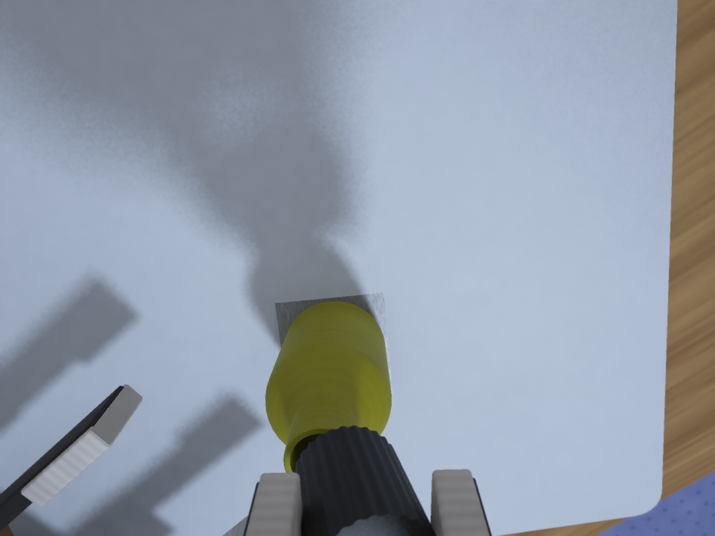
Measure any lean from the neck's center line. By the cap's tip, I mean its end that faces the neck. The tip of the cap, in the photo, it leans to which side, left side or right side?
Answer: left

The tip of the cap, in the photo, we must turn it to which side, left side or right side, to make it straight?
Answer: right

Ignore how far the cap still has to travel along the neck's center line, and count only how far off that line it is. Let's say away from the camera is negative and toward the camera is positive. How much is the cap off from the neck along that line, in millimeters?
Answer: +1.1 mm

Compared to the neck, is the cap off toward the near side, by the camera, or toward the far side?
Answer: Toward the near side, 1.1 mm.

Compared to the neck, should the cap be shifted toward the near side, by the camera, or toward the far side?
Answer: Toward the far side, 1.1 mm.

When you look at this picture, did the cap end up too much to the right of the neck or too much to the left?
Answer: right

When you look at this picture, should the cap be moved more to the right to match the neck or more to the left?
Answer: left

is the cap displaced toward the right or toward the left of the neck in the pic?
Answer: toward the right
